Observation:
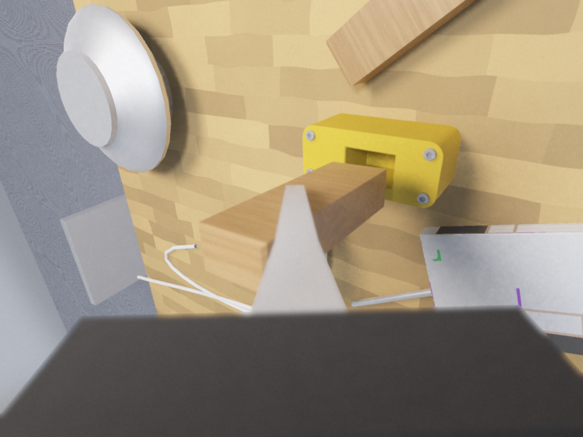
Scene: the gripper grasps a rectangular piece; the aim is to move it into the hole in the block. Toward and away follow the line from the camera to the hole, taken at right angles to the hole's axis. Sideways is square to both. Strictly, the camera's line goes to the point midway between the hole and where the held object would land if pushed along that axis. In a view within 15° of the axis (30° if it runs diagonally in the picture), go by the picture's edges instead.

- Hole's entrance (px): [368, 168]
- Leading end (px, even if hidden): [358, 182]
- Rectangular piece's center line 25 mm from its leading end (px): [331, 199]
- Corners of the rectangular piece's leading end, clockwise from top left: [336, 163], [385, 170], [382, 202], [335, 193]
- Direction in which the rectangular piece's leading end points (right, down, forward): [0.58, -0.34, 0.74]
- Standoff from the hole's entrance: 20.9 mm
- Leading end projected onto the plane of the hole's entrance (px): [377, 168]

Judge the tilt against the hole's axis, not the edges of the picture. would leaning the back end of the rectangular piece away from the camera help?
yes

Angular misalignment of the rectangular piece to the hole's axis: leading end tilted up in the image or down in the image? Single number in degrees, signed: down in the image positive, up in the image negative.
2.9

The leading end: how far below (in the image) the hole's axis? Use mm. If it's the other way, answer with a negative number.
3.1

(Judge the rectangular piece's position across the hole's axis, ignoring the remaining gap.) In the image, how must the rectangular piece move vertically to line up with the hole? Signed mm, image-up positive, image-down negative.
+3.1 mm

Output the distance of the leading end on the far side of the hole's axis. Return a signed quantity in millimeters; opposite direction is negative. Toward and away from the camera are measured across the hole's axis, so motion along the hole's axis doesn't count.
-4.2

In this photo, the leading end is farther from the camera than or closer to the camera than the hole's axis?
Closer
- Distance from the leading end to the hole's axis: 5.2 mm
